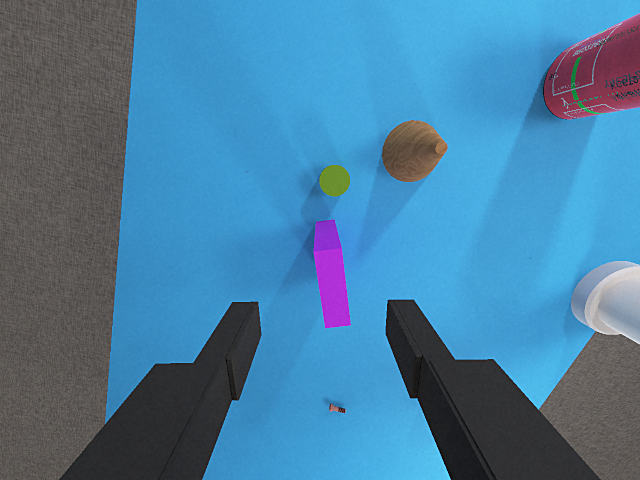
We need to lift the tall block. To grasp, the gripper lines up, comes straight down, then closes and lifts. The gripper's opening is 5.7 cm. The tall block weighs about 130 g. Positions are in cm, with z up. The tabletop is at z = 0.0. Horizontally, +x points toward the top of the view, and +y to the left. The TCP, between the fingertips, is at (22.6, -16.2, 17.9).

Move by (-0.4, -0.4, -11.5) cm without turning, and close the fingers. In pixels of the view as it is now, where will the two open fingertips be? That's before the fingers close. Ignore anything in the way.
(294, 247) and (357, 246)

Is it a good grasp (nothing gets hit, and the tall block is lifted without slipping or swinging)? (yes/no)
yes
